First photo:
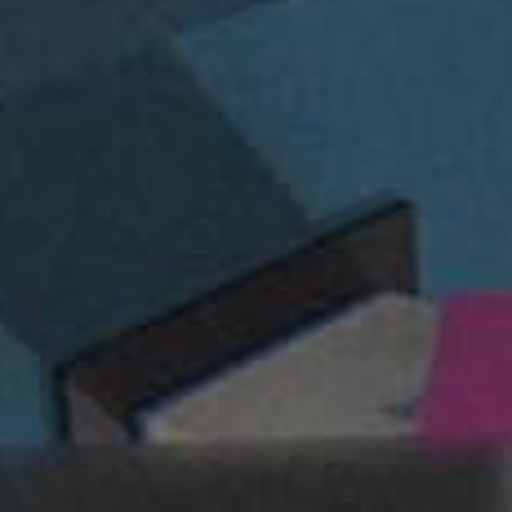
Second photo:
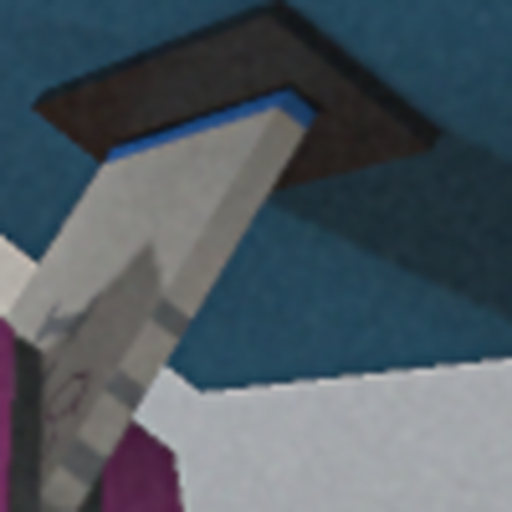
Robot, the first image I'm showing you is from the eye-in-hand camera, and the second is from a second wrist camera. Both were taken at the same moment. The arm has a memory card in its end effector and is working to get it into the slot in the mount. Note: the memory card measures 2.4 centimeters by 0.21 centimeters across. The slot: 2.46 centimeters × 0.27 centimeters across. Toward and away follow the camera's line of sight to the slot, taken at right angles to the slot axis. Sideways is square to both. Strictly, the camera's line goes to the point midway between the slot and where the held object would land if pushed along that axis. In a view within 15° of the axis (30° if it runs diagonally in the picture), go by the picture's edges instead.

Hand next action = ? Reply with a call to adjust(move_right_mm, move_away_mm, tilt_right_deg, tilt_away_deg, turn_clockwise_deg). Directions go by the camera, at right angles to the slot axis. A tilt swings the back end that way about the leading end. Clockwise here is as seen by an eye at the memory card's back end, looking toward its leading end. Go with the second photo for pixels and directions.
adjust(0.1, -0.1, 0, 0, 0)
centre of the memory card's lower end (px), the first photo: (263, 359)
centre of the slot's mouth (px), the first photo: (260, 358)
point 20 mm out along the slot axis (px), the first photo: (471, 434)
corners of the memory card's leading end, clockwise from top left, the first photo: (133, 411), (377, 287), (379, 312), (136, 440)
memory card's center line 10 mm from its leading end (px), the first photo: (365, 396)
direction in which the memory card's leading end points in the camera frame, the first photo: [-0.80, -0.13, 0.59]
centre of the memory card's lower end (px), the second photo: (209, 129)
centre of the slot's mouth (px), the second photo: (213, 127)
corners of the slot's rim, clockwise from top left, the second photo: (113, 141), (291, 82), (327, 111), (144, 166)
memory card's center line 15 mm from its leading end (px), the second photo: (82, 332)
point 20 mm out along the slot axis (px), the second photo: (41, 401)
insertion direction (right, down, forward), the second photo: [0.52, -0.74, 0.43]
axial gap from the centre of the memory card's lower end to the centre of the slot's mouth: 0 mm
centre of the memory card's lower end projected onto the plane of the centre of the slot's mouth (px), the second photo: (210, 127)
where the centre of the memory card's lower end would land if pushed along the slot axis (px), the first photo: (261, 358)
